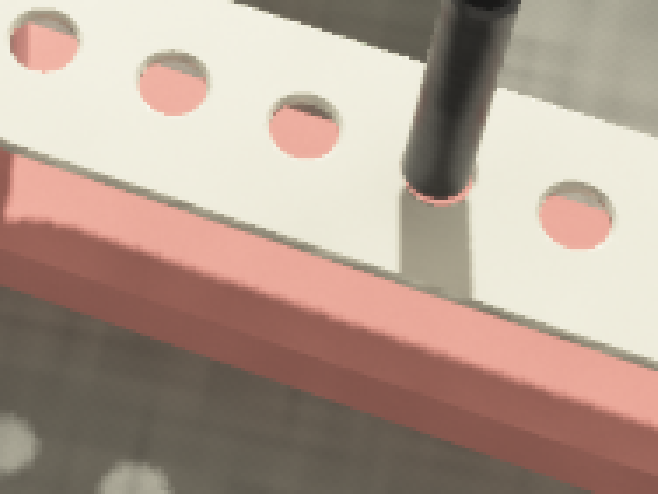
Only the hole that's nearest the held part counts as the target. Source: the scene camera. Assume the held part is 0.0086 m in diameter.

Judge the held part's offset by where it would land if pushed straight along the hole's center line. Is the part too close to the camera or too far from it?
Too close
